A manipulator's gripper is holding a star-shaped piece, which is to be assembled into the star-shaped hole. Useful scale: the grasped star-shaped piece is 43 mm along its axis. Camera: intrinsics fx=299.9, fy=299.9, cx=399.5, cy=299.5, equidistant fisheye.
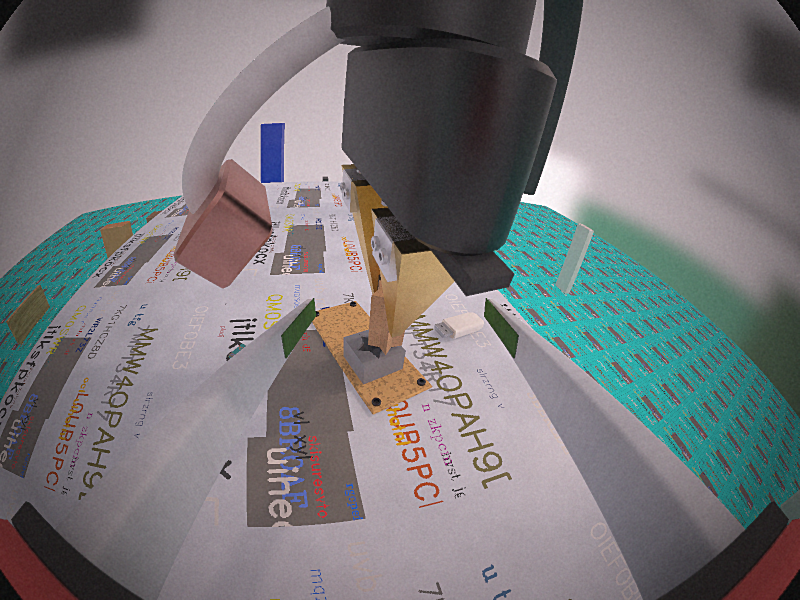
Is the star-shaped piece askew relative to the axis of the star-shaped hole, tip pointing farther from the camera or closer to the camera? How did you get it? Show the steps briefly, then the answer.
If it were straight, the star-shaped piece would be seen about 49° from end-on
It's seen about 38° from end-on
Its upper end leans 49 - 38 = 11° closer to the camera, so its tip points farther from the camera
So: farther

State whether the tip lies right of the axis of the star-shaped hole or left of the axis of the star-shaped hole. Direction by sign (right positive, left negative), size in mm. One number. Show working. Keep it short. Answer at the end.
Tip at (384, 340), star-shaped hole at (374, 344)
Gap along the axis ≈ 2.1 mm
Pushed straight in, it lands at (384, 343)
Its miss has a component of 10.3 px right
Scale that way ≈ 1.55 px/mm
Offset = 10.3 / 1.55 = 6.6 mm
So: 6.6

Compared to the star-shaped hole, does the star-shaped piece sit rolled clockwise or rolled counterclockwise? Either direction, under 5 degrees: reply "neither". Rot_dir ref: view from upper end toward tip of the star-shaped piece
clockwise

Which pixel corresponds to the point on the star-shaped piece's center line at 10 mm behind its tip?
(386, 330)

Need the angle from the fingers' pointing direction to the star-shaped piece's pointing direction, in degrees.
0

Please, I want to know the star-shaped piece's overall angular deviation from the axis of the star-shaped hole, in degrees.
10
